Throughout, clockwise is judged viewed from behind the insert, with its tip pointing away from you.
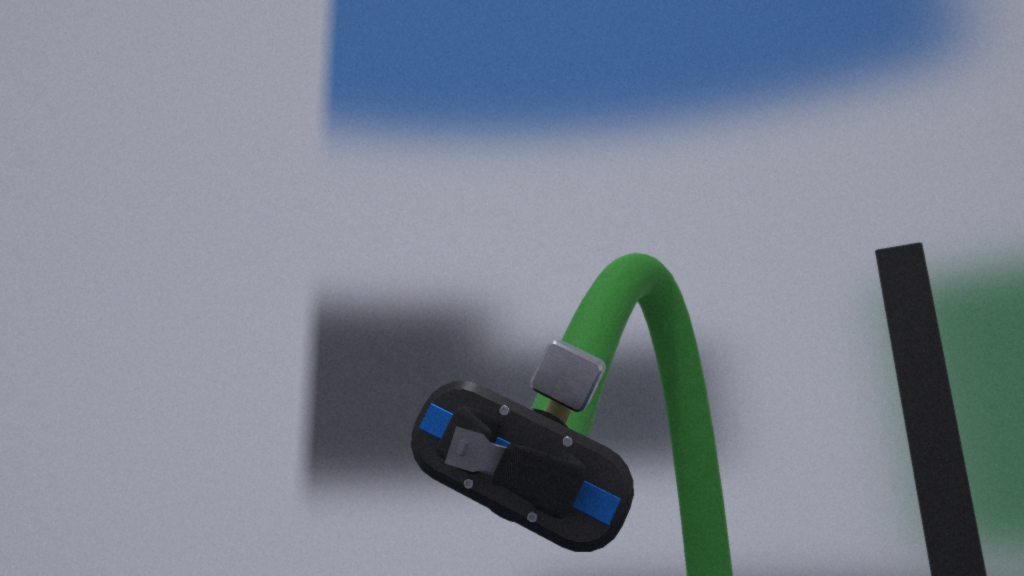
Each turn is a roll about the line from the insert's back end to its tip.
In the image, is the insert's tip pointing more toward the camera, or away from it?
toward
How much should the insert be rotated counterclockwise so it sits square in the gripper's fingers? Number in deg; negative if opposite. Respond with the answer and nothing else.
10
